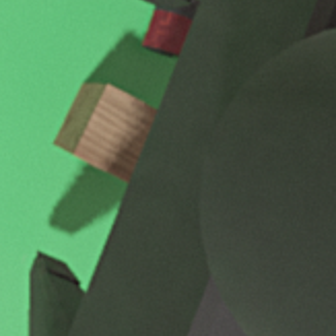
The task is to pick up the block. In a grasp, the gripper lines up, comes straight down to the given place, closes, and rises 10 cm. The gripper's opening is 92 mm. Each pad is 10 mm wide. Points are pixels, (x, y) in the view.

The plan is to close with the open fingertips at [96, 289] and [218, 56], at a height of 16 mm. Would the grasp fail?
Yes.
